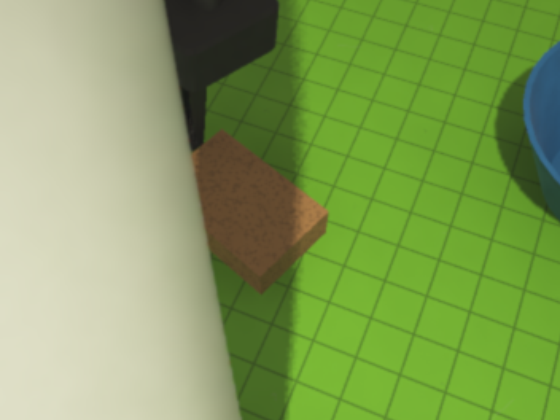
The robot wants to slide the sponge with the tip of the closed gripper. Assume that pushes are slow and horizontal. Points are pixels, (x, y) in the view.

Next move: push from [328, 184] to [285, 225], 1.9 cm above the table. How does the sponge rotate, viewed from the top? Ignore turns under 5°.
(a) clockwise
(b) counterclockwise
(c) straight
a
